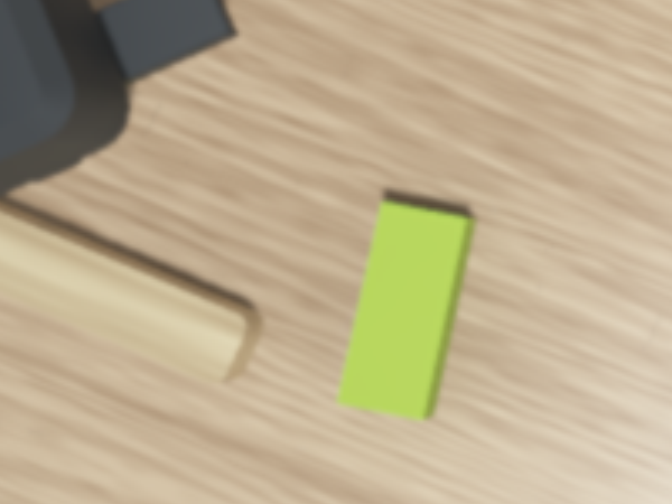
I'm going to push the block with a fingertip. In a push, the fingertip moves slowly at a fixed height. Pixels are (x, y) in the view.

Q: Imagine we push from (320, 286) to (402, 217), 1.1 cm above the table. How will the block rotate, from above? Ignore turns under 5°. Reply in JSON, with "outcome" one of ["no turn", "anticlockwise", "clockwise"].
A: {"outcome": "clockwise"}
